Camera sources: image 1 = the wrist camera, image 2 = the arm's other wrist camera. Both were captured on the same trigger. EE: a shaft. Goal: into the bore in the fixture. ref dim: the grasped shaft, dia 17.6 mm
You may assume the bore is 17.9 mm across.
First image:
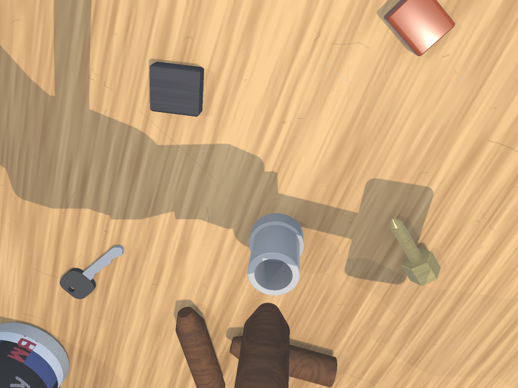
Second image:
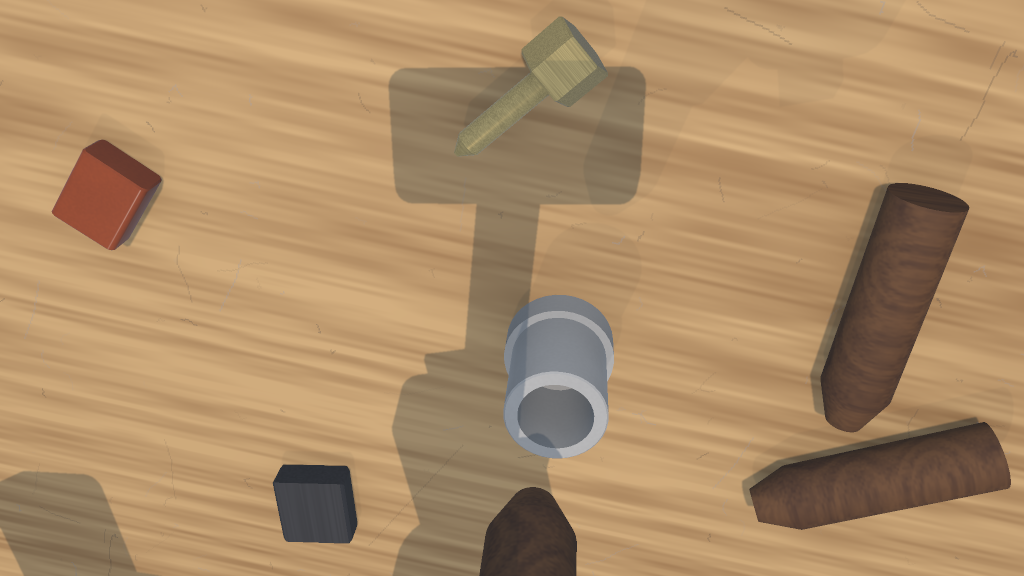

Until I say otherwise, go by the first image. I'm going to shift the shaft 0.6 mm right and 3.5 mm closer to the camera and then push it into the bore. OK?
No. That move goes the wrong way. Move the shaft 0.6 mm right and 3.5 mm farther from the camera. Then slide it straight in.

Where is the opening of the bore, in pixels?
(273, 275)

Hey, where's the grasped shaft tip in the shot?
(268, 311)

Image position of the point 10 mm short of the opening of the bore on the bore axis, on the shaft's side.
(272, 288)

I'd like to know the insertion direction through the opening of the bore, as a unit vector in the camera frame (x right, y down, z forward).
[0.09, -0.44, 0.90]

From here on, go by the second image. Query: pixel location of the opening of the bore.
(555, 417)

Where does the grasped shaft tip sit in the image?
(533, 504)

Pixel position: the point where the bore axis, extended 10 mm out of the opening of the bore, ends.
(554, 443)

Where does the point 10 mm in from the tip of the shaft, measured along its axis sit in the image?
(530, 540)

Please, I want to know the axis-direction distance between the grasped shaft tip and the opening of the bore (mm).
29.2

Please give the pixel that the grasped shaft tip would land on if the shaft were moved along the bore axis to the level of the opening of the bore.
(540, 419)

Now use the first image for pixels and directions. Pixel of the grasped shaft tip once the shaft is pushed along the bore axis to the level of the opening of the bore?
(272, 268)
